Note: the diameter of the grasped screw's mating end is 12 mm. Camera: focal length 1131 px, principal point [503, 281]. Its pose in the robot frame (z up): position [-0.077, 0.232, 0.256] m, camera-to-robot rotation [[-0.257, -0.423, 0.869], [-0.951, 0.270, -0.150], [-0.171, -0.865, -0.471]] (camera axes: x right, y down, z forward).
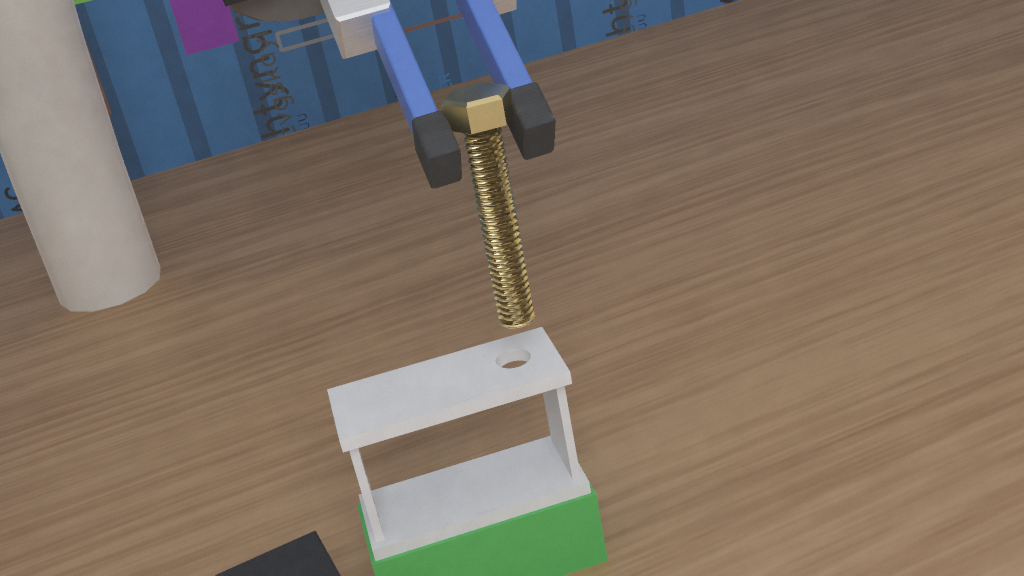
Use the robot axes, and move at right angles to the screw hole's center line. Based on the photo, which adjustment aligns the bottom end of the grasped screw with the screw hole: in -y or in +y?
+y
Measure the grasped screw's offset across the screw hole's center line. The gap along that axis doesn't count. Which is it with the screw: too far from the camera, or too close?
Too close to the camera, 18 mm.
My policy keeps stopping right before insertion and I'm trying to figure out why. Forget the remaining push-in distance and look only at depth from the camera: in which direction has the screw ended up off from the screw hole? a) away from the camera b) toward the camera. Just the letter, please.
b
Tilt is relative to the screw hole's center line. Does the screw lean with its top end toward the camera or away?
away
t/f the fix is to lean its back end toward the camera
true
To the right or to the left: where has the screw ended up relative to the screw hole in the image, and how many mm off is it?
To the right, 4 mm
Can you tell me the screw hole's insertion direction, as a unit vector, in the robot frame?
[0.00, 0.00, -1.00]
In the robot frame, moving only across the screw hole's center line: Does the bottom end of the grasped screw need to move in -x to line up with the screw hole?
no
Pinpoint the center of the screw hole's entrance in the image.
[513, 358]
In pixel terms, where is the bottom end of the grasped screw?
[517, 320]
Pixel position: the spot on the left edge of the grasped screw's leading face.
[499, 323]
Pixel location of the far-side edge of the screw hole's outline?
[511, 349]
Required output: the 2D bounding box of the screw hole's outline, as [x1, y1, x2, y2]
[495, 348, 530, 368]
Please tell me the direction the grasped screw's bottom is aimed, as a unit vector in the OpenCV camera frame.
[0.17, 0.89, 0.43]
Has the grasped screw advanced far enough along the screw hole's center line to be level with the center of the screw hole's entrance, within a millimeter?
no
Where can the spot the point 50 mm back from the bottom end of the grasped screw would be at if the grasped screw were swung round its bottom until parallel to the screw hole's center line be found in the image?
[489, 180]
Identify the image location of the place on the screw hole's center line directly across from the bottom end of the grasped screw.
[500, 296]
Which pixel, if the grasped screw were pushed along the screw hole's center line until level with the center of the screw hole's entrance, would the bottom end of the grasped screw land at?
[529, 383]
